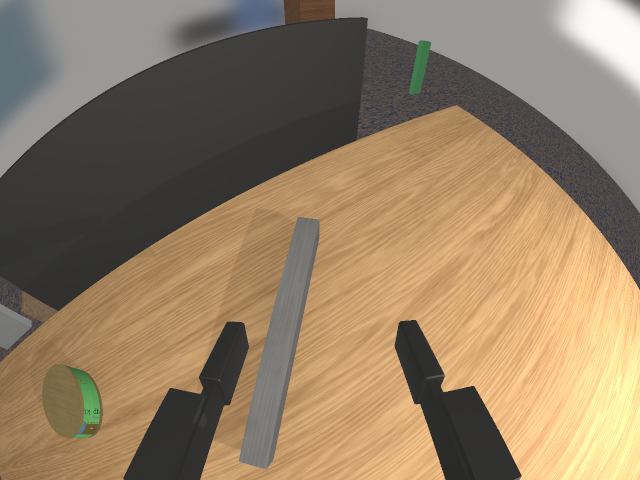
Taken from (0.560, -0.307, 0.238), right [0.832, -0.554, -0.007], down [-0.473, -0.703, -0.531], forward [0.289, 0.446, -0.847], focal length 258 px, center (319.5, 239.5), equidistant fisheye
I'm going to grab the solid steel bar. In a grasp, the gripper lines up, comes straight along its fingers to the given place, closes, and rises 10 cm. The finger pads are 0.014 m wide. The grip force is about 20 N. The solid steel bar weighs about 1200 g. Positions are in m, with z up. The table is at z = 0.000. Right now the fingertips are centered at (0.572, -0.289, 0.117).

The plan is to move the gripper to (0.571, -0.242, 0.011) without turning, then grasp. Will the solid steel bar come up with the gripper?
Yes.

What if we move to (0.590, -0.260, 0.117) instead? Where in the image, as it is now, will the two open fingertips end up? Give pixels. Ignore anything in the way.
(252, 271) and (387, 270)

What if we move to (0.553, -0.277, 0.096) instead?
(219, 341) and (346, 345)

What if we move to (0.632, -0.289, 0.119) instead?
(350, 271) and (471, 267)

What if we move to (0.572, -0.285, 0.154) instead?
(215, 306) and (417, 305)

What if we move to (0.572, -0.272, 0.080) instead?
(250, 325) and (364, 325)

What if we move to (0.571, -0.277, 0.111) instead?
(239, 318) and (378, 319)

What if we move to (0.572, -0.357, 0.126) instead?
(327, 462) and (484, 435)

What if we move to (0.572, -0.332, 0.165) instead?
(277, 432) and (512, 400)
